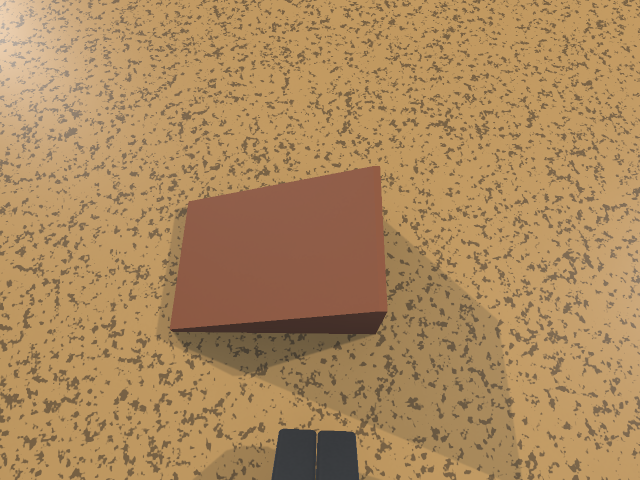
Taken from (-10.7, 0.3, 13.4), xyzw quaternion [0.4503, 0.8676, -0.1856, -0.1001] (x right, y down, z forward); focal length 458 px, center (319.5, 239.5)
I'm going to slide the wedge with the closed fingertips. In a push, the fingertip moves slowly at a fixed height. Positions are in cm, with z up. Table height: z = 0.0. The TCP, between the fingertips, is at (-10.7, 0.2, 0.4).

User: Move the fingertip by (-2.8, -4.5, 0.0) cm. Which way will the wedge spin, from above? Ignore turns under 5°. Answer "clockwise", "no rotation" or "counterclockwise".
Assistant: clockwise

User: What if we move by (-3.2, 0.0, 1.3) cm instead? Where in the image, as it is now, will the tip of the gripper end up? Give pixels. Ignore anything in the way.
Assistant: (388, 334)

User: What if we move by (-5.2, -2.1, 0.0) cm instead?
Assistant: (357, 250)
